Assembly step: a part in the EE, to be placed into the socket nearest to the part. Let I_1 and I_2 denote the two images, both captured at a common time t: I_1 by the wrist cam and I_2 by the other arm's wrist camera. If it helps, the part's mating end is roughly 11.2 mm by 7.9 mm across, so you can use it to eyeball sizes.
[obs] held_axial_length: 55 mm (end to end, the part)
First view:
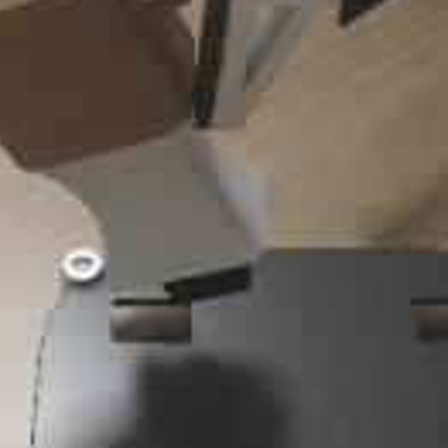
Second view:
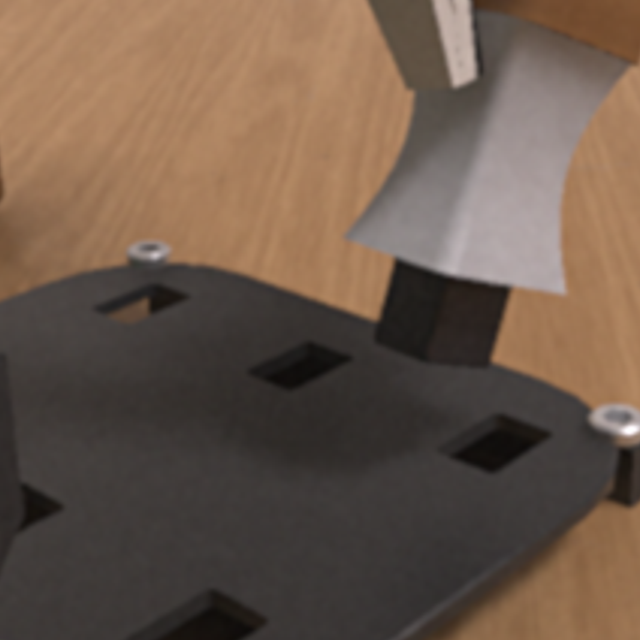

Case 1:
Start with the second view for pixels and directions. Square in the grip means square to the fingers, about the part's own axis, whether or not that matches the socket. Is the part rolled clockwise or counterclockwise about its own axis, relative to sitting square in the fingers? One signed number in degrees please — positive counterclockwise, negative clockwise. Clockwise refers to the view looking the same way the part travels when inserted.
-8
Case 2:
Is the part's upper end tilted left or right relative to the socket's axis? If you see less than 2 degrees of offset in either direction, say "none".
Right
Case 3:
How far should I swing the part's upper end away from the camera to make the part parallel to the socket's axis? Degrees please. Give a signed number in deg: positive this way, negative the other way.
-19
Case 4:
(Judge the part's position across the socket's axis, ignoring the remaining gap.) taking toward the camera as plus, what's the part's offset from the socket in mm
+5 mm
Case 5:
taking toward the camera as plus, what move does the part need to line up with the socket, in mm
-5 mm
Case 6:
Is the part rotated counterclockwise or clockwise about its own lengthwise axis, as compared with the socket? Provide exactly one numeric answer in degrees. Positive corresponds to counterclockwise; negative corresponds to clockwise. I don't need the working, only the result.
-3
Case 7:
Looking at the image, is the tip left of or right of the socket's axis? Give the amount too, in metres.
Left, 0.007 m
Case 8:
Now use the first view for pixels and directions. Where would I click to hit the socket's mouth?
(151, 320)
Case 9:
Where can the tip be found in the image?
(213, 276)
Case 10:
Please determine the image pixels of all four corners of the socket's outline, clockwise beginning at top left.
(112, 297), (191, 298), (192, 343), (110, 343)
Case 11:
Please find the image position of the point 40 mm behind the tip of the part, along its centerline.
(81, 61)
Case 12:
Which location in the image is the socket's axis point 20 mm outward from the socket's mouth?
(153, 228)
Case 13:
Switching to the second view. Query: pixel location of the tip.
(430, 355)
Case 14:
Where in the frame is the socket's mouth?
(495, 442)
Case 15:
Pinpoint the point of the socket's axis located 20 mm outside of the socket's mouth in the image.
(497, 274)
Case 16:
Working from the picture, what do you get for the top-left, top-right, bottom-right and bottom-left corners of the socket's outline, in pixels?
(432, 450), (496, 411), (556, 433), (492, 475)
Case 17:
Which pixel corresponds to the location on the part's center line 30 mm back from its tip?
(510, 69)
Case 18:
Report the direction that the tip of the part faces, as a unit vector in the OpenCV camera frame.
[-0.26, 0.95, 0.14]
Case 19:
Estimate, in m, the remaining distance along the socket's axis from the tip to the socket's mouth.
0.013 m
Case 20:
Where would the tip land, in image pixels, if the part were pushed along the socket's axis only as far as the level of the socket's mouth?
(431, 464)
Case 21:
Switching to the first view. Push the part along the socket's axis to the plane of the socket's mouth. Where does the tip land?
(208, 333)
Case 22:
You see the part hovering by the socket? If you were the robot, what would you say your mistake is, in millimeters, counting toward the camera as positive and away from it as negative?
+2 mm
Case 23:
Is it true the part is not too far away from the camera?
Yes
